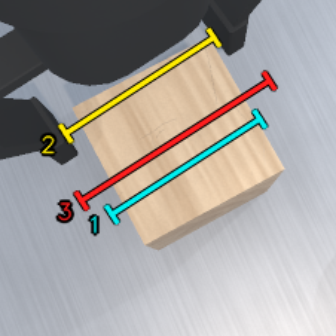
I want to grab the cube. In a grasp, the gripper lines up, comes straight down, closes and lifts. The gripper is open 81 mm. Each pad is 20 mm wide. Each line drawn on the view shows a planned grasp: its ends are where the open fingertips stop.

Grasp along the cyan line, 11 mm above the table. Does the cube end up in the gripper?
Yes.
